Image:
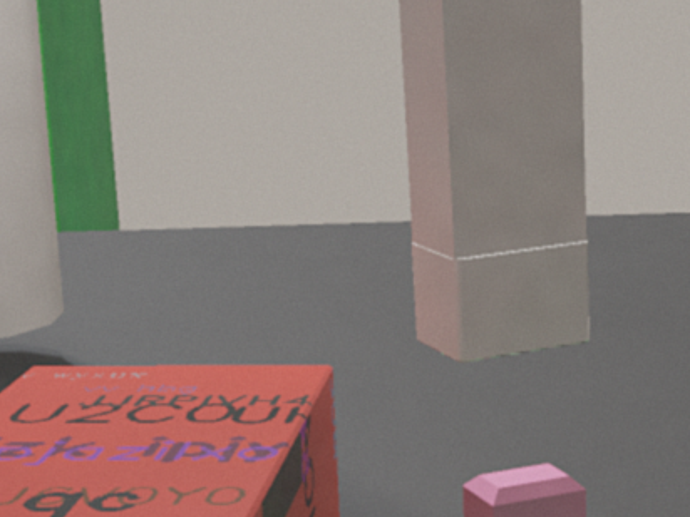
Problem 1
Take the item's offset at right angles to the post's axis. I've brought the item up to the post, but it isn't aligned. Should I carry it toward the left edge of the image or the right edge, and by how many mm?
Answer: The right edge, 3 mm
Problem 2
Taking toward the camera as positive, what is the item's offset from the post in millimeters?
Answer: 2 mm
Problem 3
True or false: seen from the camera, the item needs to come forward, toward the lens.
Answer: False
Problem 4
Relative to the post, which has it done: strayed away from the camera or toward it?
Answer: toward
